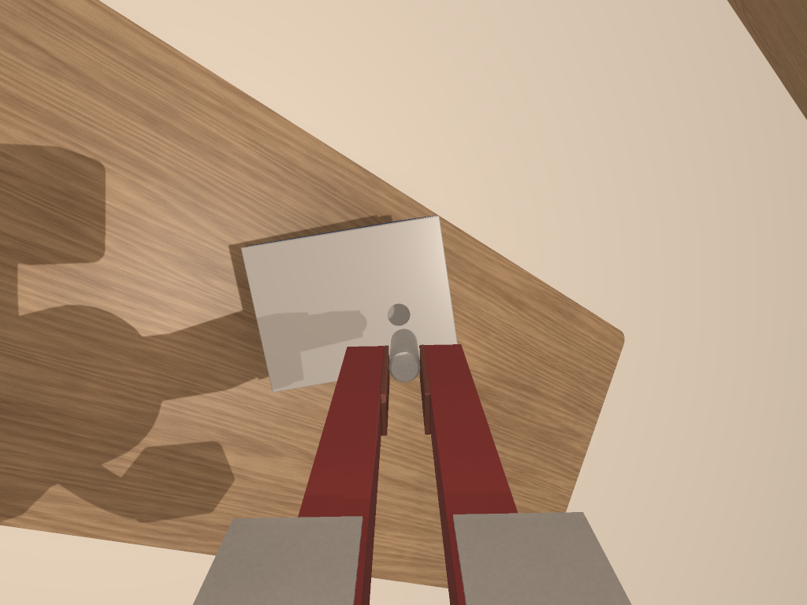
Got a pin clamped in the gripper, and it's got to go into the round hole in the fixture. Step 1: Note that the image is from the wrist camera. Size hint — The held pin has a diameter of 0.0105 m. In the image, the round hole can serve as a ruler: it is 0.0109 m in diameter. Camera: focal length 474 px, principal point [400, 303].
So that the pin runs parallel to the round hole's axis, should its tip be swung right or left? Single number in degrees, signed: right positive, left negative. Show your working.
Tip at [404, 341]
30 mm back along its center line: [404, 364]
If it were straight, that would be at [410, 363]
The difference has a component of 5.6 px left
At about 2.93 px/mm, that's 5.6 / 2.93 = 1.9 mm
Its tail end leans asin(1.9 / 30) = 4° that way, so its tip points right
=> -4
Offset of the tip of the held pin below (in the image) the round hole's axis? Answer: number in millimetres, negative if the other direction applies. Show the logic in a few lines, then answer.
Tip at [404, 341], round hole at [398, 314]
Gap along the axis ≈ 38.2 mm
Pushed straight in, it lands at [398, 321]
Its miss has a component of 6.7 px down in the image
Scale that way ≈ 2.03 px/mm
Offset = 6.7 / 2.03 = 3.3 mm
=> 3.3
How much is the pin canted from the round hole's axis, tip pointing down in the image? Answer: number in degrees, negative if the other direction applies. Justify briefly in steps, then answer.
Tip at [404, 341]
30 mm back along its center line: [404, 364]
If it were straight, that would be at [410, 363]
The difference has a component of 1.0 px down in the image
At about 2.83 px/mm, that's 1.0 / 2.83 = 0.4 mm
Its tail end leans asin(0.4 / 30) = 1° that way, so its tip points up in the image
=> -1
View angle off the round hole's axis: 12 degrees
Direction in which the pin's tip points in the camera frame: [0.00, -0.18, 0.98]
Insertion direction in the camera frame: [-0.06, -0.17, 0.98]
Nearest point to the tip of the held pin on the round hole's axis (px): [404, 333]
